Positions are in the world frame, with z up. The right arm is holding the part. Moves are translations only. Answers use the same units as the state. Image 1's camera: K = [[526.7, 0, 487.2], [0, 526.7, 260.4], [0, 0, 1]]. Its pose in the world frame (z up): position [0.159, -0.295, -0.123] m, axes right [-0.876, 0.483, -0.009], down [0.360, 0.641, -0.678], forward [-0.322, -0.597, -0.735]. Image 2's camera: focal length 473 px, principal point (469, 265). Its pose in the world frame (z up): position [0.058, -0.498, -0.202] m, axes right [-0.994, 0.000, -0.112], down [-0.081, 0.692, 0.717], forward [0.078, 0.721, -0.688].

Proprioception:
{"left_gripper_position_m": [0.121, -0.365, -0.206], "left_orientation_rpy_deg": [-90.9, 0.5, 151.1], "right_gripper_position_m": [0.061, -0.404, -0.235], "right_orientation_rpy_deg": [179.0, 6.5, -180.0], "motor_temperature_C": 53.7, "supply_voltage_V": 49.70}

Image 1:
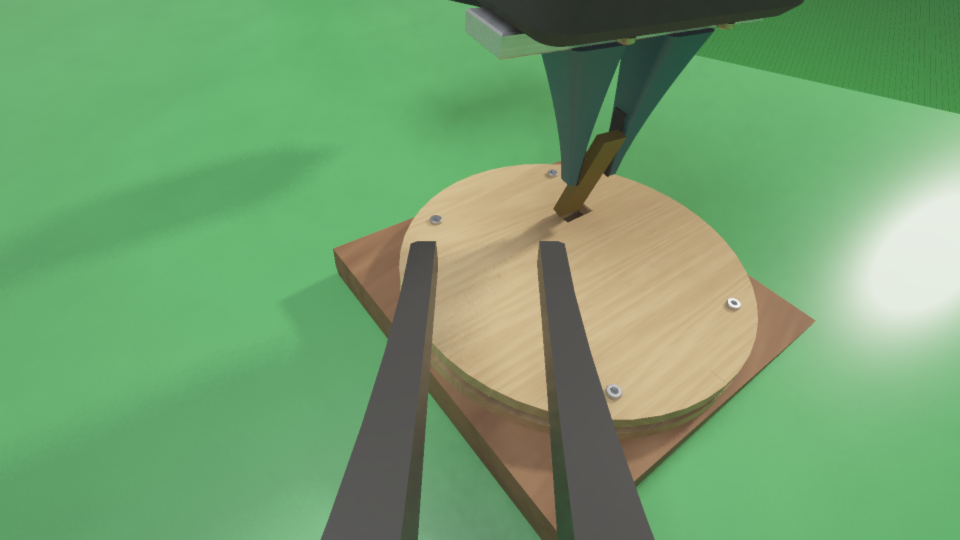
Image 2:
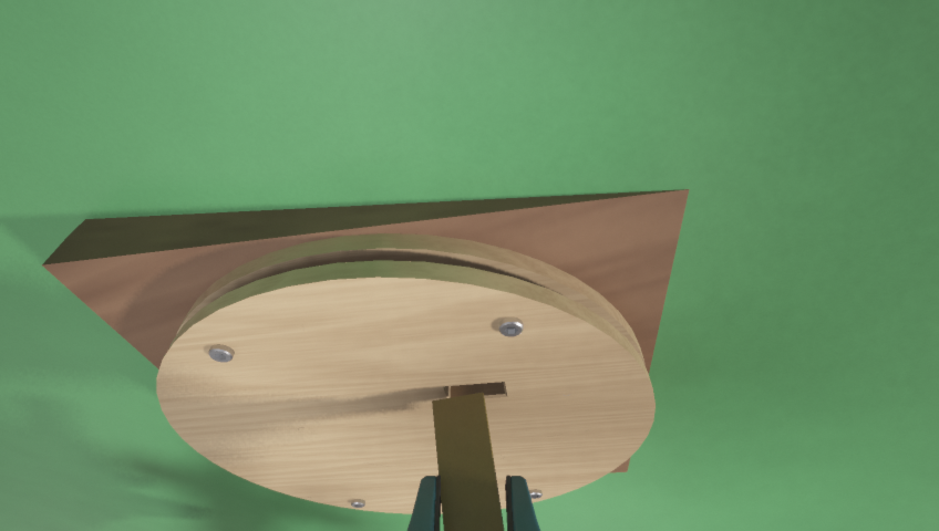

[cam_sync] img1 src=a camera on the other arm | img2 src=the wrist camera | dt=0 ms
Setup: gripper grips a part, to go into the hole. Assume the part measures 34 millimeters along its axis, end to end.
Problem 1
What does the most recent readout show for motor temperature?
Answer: 53.7 C
